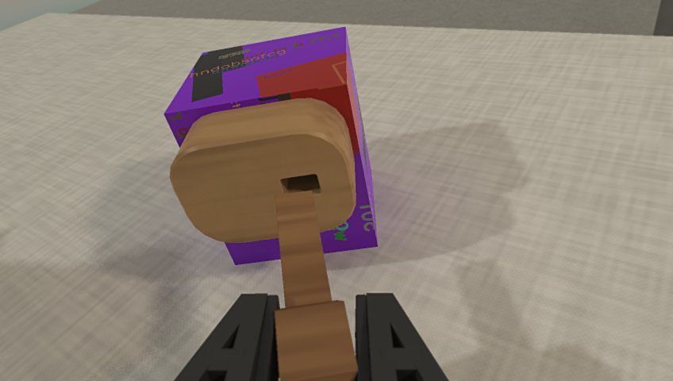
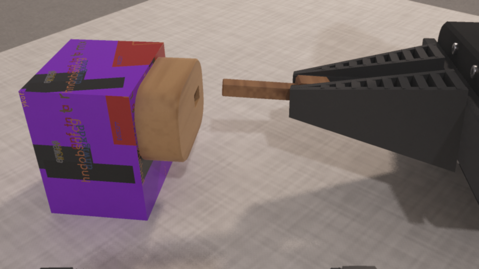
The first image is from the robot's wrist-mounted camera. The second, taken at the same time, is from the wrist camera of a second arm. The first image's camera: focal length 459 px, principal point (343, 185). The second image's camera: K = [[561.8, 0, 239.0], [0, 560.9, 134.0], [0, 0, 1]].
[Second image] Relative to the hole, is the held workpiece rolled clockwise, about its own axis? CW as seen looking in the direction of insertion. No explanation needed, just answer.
yes
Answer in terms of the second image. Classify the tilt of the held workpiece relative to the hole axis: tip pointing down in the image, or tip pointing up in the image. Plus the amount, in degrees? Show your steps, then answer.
Tip at (222, 87)
20 mm back along its center line: (271, 90)
If it were straight, that would be at (271, 89)
The difference has a component of 0.9 px down in the image
At about 2.48 px/mm, that's 0.9 / 2.48 = 0.4 mm
Its back end leans asin(0.4 / 20) = 1° that way, so its tip points up in the image
=> up, 1°
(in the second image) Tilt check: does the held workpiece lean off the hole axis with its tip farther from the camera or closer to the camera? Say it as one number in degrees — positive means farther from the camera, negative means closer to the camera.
-11
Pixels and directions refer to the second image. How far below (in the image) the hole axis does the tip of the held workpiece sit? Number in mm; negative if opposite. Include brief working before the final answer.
Tip at (222, 87), hole at (196, 96)
Gap along the axis ≈ 10.7 mm
Pushed straight in, it lands at (196, 86)
Its miss has a component of 10.7 px up in the image
Scale that way ≈ 2.45 px/mm
Offset = 10.7 / 2.45 = 4.4 mm
=> -4.4
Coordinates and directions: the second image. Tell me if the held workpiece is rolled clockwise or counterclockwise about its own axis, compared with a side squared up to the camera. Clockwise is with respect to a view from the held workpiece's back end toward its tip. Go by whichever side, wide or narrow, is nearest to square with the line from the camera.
counterclockwise
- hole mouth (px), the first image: (300, 186)
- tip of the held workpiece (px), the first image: (294, 199)
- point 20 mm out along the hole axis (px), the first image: (294, 245)
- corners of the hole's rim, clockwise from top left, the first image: (279, 179), (316, 173), (321, 193), (285, 198)
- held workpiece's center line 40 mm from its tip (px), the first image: (318, 376)
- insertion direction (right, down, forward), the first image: [0.00, -0.61, 0.79]
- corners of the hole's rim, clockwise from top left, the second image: (198, 85), (199, 97), (195, 108), (194, 95)
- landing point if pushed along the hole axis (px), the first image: (297, 170)
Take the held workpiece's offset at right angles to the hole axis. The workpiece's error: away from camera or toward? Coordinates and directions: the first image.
Toward the camera.
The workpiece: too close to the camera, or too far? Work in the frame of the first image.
Too close
